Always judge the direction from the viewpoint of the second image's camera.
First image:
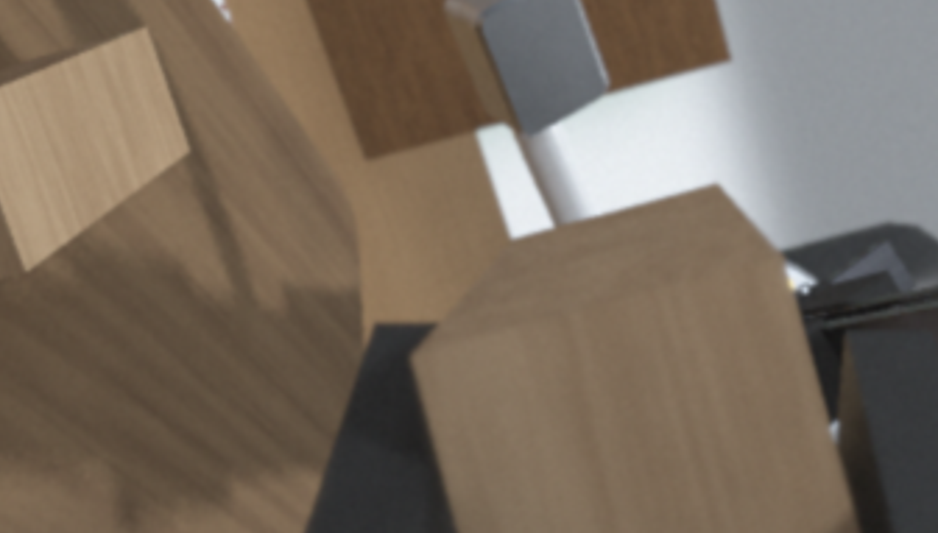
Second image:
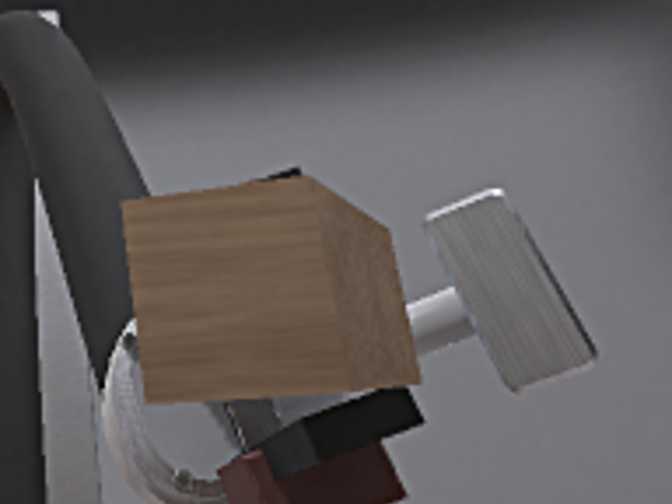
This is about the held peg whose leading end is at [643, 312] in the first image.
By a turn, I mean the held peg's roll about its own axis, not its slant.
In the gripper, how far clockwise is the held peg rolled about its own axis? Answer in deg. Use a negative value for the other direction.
16
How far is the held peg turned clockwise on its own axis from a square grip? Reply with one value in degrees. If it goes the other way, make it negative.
16
